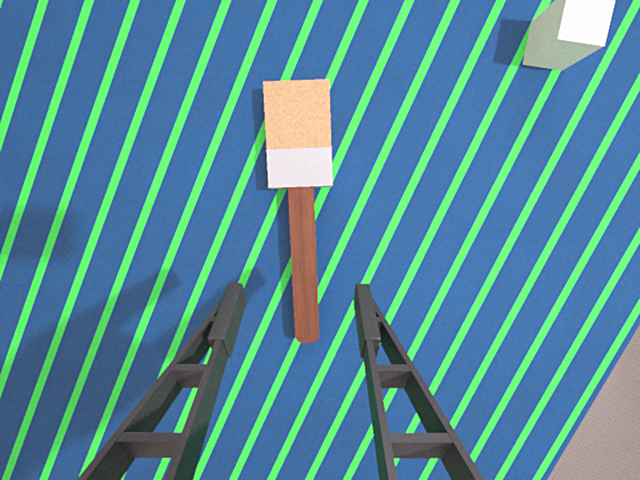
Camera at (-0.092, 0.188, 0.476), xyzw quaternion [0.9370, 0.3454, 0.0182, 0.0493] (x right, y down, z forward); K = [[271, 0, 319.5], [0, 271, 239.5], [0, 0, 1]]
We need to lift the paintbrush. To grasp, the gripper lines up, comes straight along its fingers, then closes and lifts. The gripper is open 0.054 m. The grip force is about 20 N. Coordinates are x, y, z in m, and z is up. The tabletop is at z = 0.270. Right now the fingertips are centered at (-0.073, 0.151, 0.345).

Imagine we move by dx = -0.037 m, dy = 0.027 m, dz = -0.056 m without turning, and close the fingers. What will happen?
The fingers miss it, and close on air.

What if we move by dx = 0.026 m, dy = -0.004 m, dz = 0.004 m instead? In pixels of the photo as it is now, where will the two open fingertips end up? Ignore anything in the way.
(279, 334) and (390, 335)
